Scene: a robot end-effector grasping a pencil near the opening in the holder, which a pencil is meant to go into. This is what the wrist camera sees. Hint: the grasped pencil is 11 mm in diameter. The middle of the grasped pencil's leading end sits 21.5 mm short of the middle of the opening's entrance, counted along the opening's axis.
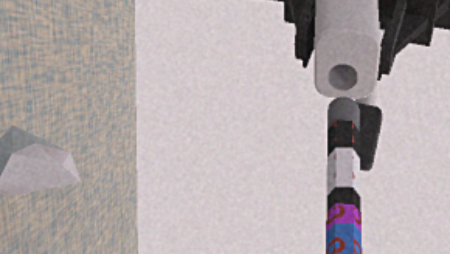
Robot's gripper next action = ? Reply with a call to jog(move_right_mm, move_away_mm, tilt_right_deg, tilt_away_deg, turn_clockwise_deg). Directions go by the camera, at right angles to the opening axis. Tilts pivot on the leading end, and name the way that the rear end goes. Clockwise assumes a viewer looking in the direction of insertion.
jog(-0.1, 3.4, 0, -4, 0)
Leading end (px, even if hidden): (343, 107)
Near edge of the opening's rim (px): (342, 63)
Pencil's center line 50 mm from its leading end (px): (343, 220)
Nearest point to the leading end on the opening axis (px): (343, 115)
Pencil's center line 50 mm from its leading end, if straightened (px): (343, 214)
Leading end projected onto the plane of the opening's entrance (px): (343, 69)
